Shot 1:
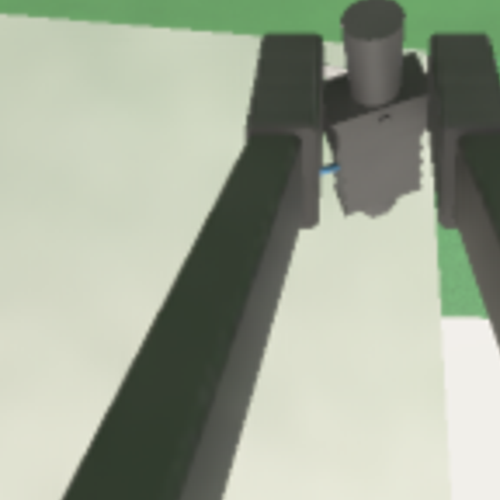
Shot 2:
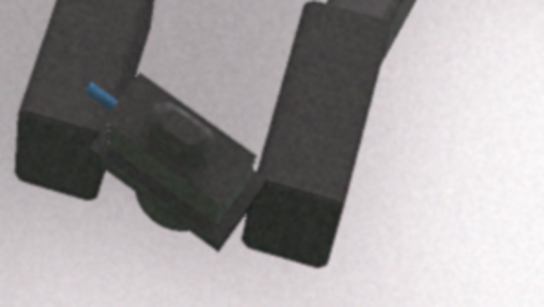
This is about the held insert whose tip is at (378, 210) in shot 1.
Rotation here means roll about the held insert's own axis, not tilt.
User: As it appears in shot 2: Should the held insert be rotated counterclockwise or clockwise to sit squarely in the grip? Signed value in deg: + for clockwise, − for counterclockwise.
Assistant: -20
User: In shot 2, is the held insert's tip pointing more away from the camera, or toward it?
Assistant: toward
